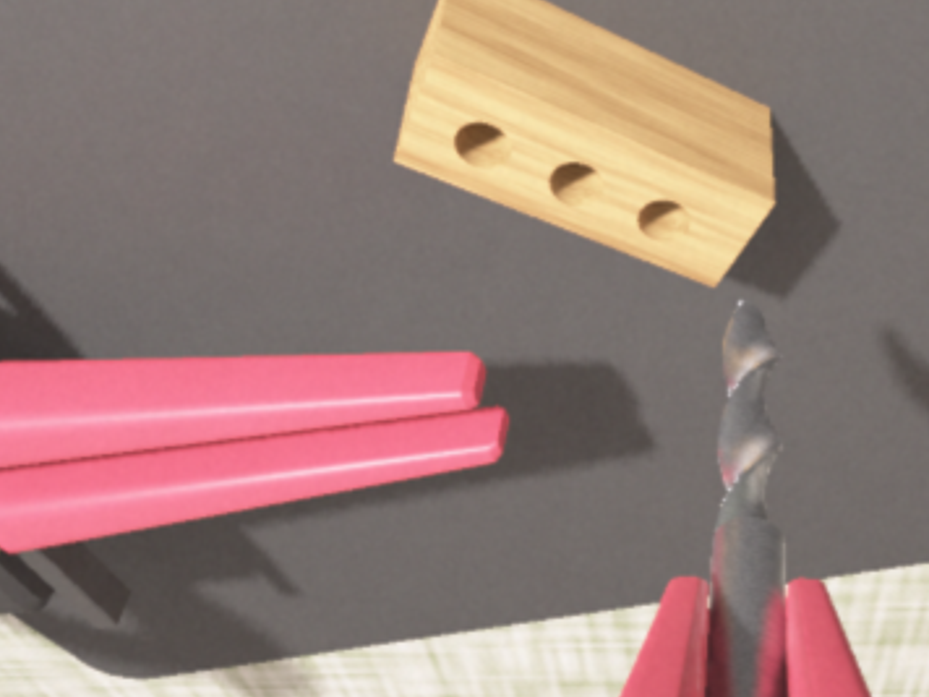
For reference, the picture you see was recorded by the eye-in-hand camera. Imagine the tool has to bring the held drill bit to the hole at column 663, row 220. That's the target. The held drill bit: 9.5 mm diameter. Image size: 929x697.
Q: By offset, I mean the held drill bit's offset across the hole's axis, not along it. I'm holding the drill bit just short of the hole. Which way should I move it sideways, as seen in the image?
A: Left.
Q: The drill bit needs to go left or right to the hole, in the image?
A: Left
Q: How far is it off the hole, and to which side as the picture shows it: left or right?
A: 15.4 mm to the right
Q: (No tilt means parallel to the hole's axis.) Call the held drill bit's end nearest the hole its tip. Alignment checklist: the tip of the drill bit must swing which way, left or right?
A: left
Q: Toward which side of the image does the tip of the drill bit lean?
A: Right
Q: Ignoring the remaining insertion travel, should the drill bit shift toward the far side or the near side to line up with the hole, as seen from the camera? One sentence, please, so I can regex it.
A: It should shift toward the far side.
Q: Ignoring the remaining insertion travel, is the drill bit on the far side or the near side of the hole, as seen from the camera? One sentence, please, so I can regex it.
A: It is on the near side.
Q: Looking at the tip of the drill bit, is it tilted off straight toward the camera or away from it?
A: Away
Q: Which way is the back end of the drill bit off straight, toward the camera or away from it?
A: Toward the camera, by 15°.
